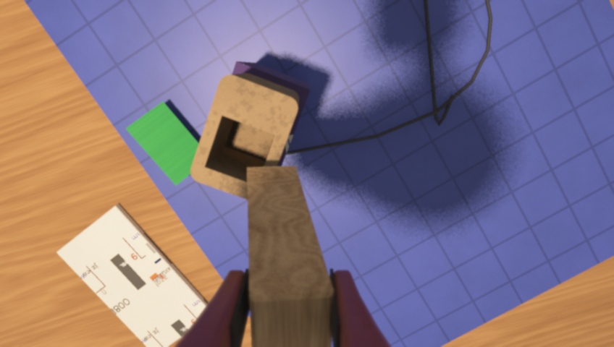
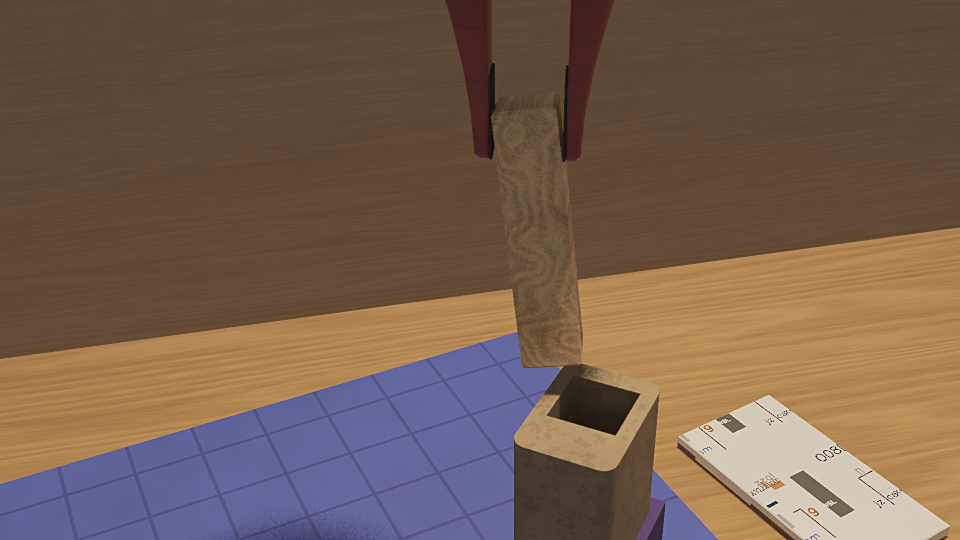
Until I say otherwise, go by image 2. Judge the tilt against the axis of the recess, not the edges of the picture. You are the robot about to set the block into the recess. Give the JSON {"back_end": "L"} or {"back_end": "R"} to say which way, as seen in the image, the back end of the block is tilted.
{"back_end": "L"}
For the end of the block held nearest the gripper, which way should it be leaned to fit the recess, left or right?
right
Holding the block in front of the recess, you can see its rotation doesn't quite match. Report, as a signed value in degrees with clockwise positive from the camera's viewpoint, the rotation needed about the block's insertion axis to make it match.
+21 degrees
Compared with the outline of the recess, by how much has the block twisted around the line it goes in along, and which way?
Anticlockwise, 21°.
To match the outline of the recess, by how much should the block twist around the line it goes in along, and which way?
Clockwise, 21°.
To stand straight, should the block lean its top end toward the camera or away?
toward
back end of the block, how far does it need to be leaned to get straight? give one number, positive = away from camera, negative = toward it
-8°
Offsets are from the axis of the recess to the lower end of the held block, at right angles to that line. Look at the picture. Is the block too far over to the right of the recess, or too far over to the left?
left
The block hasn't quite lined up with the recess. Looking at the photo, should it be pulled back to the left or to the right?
It should be pulled back to the right.
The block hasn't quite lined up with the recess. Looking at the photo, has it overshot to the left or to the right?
It has overshot to the left.
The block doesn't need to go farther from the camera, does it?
No, it doesn't.
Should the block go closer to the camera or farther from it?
Closer
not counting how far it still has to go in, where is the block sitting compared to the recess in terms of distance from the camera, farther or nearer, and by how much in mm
farther, 13 mm
